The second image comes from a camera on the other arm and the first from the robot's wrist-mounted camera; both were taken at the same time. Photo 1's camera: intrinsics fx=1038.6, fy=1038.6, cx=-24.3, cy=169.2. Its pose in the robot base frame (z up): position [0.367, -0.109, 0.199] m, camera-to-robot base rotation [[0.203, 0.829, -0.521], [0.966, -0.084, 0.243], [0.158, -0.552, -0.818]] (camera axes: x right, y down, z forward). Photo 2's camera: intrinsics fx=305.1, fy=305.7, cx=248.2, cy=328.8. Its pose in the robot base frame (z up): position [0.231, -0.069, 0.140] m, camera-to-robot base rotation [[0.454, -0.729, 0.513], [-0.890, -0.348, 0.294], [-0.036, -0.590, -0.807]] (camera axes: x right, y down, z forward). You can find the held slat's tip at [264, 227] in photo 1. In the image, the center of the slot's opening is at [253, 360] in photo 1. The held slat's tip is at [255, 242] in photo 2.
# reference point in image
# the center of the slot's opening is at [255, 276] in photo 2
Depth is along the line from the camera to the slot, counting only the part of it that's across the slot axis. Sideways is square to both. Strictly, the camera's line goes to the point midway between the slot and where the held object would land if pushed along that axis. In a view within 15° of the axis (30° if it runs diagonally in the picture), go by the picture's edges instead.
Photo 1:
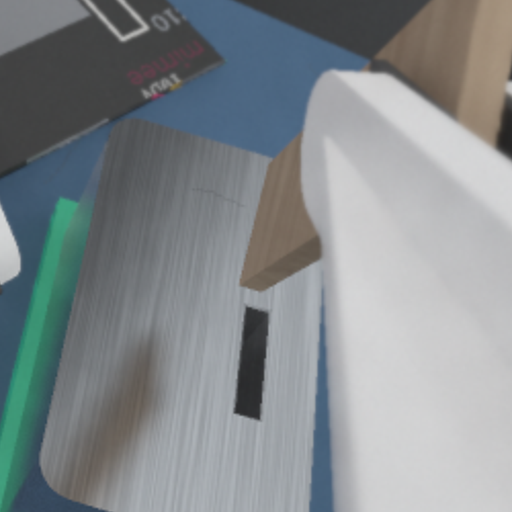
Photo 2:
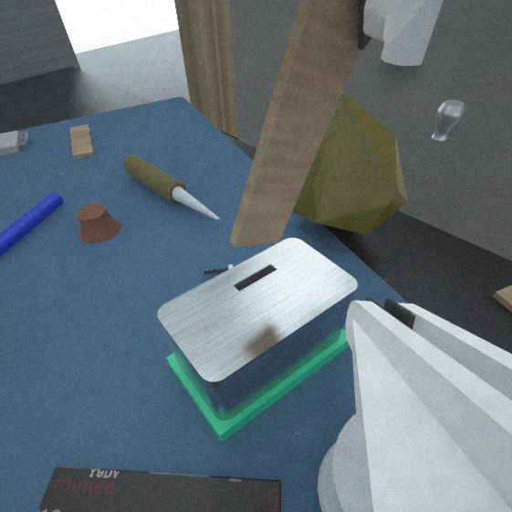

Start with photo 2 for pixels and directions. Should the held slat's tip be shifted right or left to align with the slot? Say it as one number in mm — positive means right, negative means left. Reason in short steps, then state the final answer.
Tip at [255, 242], slot at [255, 276]
Gap along the axis ≈ 26.6 mm
Pushed straight in, it lands at [256, 297]
Its miss has a component of 0.7 px right
Scale that way ≈ 2.46 px/mm
Offset = 0.7 / 2.46 = 0.3 mm
Answer: -0.3
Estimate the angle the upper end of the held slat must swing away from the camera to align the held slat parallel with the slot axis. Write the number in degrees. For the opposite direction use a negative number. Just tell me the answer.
-9
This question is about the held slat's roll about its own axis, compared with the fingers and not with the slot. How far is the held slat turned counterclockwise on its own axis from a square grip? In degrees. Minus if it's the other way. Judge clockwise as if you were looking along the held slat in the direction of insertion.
-13
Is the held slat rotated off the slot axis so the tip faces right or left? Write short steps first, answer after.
Tip at [255, 242]
50 mm back along its center line: [328, 39]
If it were straight, that would be at [250, 29]
The difference has a component of 82.5 px right
At about 4.93 px/mm, that's 82.5 / 4.93 = 16.7 mm
Its upper end leans asin(16.7 / 50) = 20° that way, so its tip points left
Answer: Left
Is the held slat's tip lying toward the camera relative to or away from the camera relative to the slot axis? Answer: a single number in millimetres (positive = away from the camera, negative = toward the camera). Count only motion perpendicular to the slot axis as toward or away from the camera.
-11.6
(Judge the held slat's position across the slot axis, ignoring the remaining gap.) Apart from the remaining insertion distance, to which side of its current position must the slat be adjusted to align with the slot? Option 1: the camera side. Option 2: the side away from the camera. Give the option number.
2
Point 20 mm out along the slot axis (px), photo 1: [304, 305]
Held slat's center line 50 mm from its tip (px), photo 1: [392, 126]
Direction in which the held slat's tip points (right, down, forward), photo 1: [0.01, 0.26, 0.97]
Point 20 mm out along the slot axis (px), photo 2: [254, 236]
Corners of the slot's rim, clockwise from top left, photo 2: [233, 284], [270, 264], [276, 269], [239, 290]
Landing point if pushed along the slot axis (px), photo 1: [203, 308]
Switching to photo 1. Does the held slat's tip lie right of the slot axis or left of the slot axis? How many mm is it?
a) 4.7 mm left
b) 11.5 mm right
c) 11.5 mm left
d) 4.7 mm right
c
